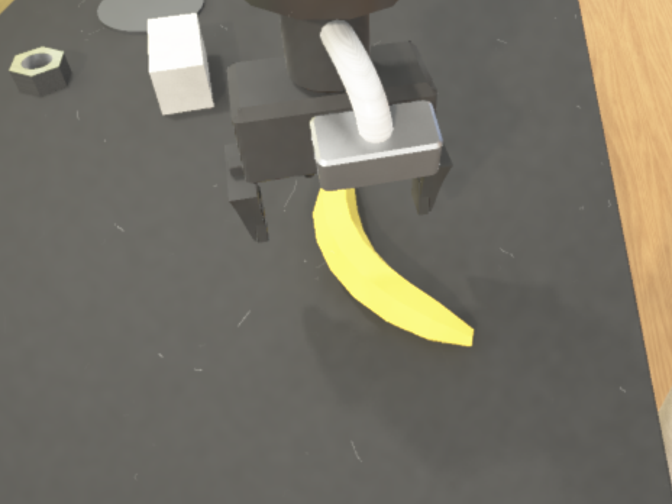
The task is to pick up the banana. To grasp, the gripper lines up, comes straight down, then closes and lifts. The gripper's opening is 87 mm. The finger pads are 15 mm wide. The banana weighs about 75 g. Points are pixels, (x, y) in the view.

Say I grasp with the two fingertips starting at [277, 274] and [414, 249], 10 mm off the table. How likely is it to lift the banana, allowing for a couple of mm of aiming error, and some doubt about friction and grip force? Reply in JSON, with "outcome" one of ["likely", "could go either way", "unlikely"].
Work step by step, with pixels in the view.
Way in: clear.
The fingers overlap it by 16 mm from their tips.
Width at the pads: 34 mm
Once gripped, the pads press on it about 5° from head-on.
Weight: about 75 g
Center of mass: [365, 256], 8 mm horizontally from the middle of where it's gripped
The pads can hold that.
Answer: {"outcome": "likely"}
